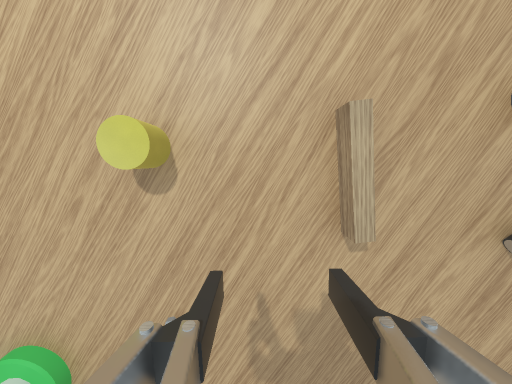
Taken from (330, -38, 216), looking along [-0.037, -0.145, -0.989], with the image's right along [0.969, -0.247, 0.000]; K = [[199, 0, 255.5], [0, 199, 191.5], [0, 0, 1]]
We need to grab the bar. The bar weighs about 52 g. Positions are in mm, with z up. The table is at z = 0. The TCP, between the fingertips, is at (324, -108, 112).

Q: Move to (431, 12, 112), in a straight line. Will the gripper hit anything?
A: No.

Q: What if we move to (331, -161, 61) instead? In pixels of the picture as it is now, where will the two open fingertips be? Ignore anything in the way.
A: (257, 301) and (327, 300)

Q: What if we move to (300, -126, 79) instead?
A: (205, 286) and (285, 285)

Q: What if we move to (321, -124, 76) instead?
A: (233, 275) and (311, 273)

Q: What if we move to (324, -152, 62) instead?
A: (246, 294) and (317, 293)

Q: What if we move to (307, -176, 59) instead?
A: (235, 320) and (303, 319)

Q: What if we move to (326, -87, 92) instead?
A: (222, 237) and (313, 235)

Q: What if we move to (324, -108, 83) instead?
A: (230, 259) and (313, 257)

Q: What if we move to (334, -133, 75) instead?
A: (252, 281) and (330, 280)
